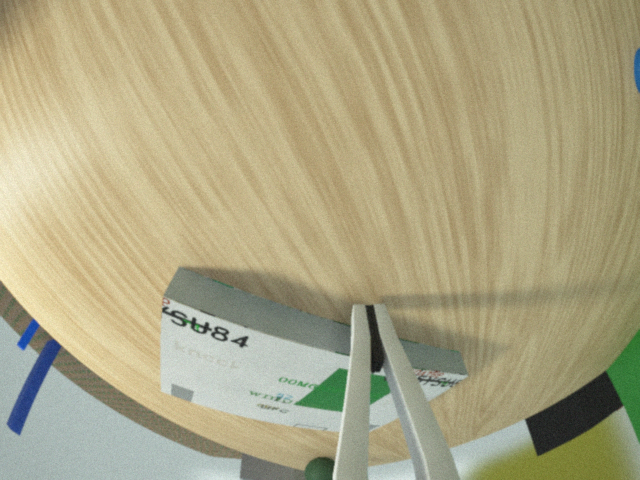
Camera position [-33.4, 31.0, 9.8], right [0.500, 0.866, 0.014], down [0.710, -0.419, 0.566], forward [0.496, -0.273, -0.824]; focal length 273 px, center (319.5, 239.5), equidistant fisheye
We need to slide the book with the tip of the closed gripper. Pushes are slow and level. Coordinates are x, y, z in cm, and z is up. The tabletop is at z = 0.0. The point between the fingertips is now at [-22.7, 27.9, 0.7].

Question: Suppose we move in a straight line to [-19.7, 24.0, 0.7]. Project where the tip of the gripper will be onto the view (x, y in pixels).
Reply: [330, 357]

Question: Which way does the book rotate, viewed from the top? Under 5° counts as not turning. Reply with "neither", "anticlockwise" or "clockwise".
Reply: neither
